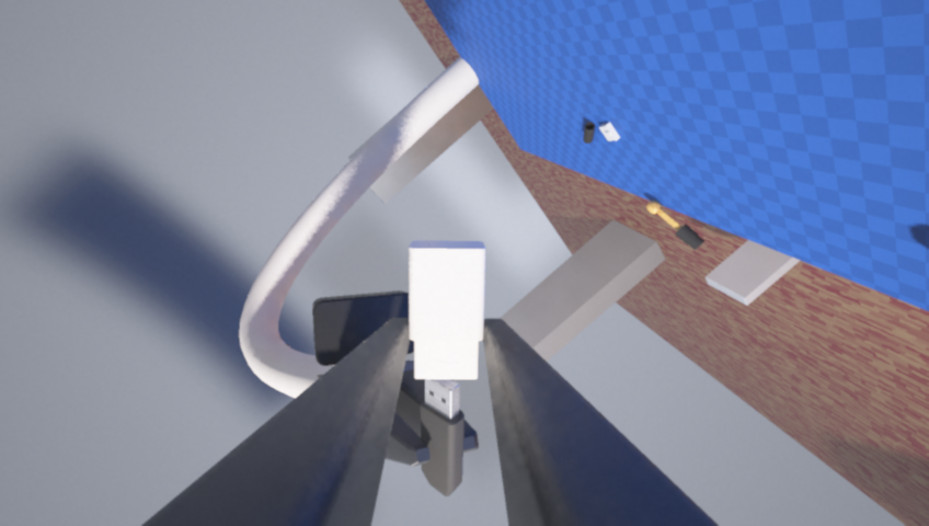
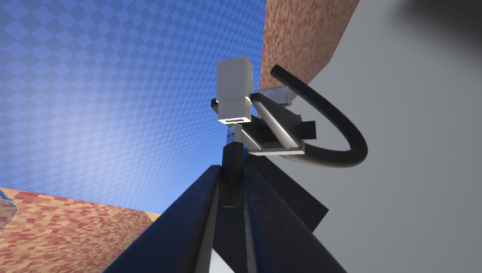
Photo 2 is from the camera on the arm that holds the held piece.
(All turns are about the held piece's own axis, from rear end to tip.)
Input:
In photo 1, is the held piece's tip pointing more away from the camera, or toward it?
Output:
toward
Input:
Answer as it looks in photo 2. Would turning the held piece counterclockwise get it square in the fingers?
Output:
yes
